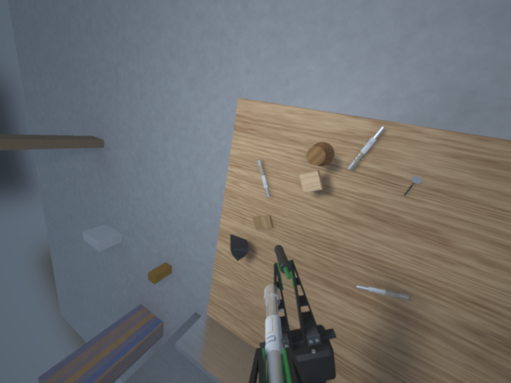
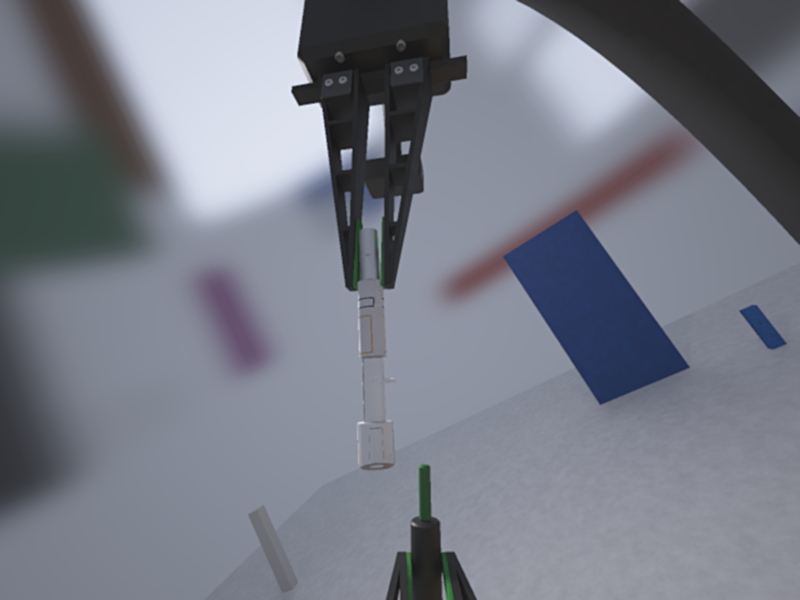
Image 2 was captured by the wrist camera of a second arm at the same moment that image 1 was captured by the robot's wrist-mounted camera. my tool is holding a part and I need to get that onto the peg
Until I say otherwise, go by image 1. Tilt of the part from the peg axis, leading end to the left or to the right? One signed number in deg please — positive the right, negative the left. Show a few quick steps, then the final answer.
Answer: Leading end at [271, 291]
50 mm back along its center line: [273, 326]
If it were straight, that would be at [277, 326]
The difference has a component of 3.9 px to the left
At about 1.33 px/mm, that's 3.9 / 1.33 = 2.9 mm
Its rear end leans asin(2.9 / 50) = 3° that way, so its leading end points to the right
So: 3
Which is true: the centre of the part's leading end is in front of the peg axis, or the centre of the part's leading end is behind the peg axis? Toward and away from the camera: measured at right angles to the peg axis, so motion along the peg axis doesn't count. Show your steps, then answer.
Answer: Image 1: leading end at [271, 291], peg at [288, 277]
Image 2: leading end at [376, 466], peg at [424, 464]
Let g be the gap along the axis, d the offset away from image 1's camera, and s the offset to the right in image 1
s ≈ -20.0 mm
In image 1 it looks 6.8 mm out along the axis: 0.44 g + 0.89 d + 0.09 s = 6.8
In image 2 it looks -0.9 mm out along the axis: 0.98 g - 0.19 d + 0.02 s = -0.9
Solving: g = 1.2 mm, d = 9.0 mm
So: behind
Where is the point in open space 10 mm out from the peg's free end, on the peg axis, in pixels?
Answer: [290, 282]
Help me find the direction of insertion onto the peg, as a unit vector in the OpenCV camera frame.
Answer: [0.00, -0.04, 1.00]
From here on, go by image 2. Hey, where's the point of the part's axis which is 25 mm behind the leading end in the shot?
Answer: [374, 400]
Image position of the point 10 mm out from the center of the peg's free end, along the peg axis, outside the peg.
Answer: [423, 439]
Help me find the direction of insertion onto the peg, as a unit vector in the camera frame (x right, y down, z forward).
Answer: [0.00, 0.96, -0.27]
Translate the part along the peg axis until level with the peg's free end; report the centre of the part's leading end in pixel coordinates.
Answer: [376, 470]
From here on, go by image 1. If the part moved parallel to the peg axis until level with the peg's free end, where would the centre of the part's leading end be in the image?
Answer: [271, 290]
